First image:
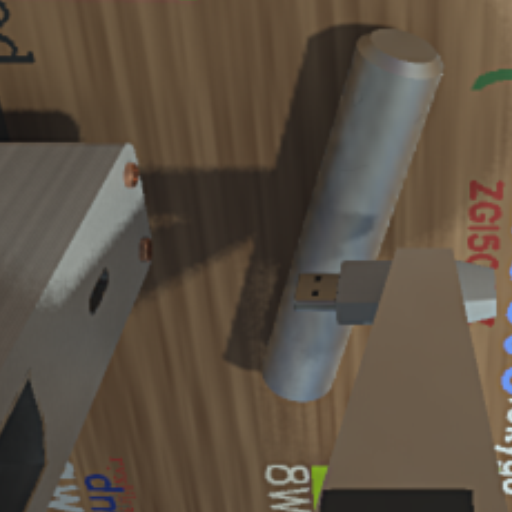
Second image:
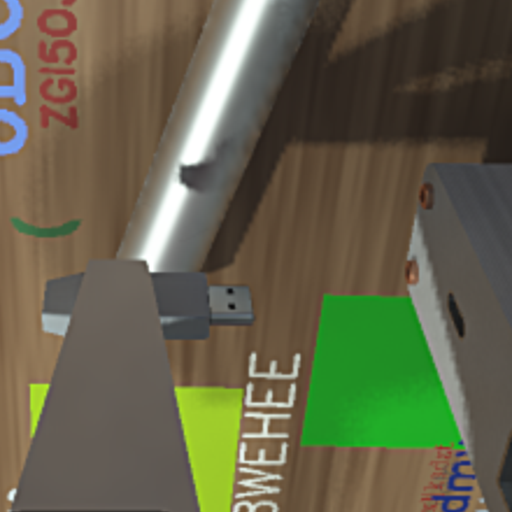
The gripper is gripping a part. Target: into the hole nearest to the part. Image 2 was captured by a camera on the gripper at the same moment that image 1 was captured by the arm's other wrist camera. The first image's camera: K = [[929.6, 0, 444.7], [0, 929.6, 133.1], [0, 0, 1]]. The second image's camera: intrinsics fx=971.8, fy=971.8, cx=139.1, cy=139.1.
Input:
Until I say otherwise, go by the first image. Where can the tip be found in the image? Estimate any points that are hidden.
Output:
(297, 292)
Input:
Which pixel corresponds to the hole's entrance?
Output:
(98, 291)
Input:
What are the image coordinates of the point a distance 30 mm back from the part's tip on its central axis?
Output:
(478, 292)
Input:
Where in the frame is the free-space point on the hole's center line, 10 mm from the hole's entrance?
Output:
(160, 291)
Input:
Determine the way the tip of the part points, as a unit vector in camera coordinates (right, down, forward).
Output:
[-1.00, 0.00, 0.00]
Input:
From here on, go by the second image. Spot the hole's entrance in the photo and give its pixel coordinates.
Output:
(456, 315)
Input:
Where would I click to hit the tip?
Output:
(251, 305)
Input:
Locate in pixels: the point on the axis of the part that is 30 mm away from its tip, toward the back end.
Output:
(61, 305)
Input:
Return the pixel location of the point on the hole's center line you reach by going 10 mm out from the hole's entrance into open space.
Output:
(392, 314)
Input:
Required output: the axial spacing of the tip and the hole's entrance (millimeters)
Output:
32.2 mm
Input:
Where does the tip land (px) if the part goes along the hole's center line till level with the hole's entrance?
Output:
(455, 307)
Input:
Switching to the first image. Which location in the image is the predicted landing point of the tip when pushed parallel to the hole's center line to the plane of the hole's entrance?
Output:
(101, 291)
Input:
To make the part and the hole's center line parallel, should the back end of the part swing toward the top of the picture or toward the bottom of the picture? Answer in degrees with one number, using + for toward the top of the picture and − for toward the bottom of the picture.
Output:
0
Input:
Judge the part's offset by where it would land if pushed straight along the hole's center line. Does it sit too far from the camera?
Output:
Yes.
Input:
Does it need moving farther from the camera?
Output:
No.
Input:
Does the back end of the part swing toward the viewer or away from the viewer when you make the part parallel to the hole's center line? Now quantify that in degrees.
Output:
Away, 1°
